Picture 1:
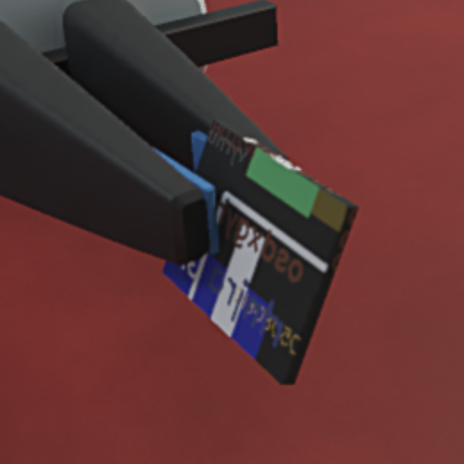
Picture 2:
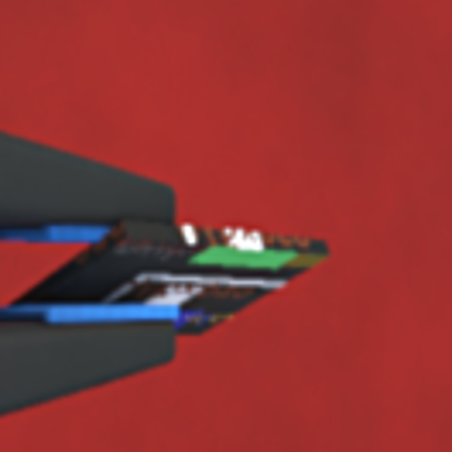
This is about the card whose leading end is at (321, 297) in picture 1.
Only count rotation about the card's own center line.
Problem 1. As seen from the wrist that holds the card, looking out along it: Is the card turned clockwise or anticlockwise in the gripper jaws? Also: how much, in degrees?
Anticlockwise, 25.3°

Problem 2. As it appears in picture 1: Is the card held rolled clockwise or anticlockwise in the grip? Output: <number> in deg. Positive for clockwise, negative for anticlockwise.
25.3

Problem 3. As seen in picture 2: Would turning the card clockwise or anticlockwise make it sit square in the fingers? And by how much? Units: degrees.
Clockwise, 25.3°

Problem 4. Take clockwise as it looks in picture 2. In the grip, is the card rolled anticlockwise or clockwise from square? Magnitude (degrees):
Anticlockwise, 25.3°
